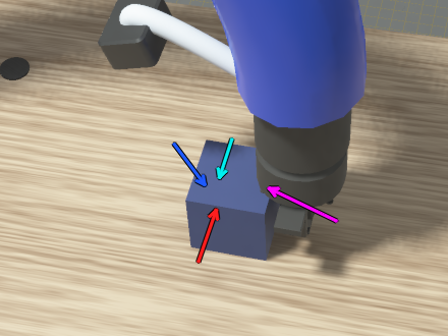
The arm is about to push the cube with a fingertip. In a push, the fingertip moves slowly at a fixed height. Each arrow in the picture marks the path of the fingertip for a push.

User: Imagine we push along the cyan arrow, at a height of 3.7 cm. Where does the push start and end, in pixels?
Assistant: From (231, 139) to (219, 177)

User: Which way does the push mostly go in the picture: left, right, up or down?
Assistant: down

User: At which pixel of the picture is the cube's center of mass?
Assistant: (236, 200)

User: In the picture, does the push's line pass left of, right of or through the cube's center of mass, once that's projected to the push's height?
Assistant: Left of it

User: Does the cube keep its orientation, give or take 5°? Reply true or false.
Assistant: false
